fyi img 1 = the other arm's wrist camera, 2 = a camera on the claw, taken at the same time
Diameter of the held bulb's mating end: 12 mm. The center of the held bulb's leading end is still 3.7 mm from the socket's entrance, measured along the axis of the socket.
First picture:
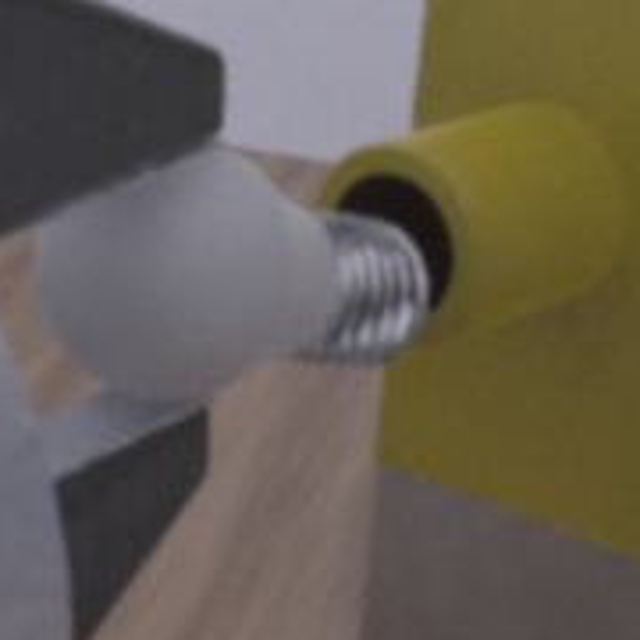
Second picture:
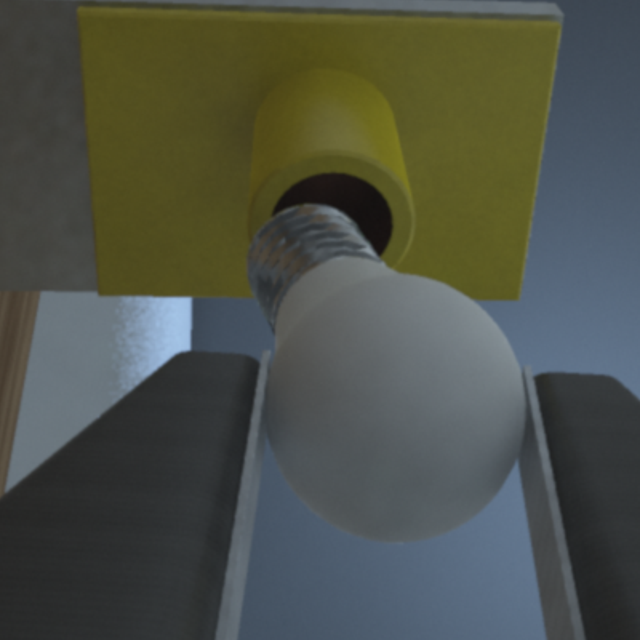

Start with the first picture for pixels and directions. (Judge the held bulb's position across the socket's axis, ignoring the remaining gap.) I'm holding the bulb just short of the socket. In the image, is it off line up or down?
down

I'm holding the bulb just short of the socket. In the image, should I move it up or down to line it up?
up

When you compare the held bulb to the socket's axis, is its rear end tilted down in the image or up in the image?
up

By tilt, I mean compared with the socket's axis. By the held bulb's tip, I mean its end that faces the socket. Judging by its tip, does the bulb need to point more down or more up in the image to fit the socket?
up
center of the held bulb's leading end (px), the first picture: [371, 295]
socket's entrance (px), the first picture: [391, 248]
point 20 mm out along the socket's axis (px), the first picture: [234, 297]
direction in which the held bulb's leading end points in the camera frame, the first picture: [0.65, 0.14, 0.75]
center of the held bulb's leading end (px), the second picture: [303, 256]
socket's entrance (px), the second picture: [331, 226]
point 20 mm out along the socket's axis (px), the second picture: [340, 351]
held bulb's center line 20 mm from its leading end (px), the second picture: [373, 369]
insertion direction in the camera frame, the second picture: [-0.06, -0.45, 0.89]
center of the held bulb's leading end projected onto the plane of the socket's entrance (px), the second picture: [302, 236]
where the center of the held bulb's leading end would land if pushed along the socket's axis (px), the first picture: [398, 286]
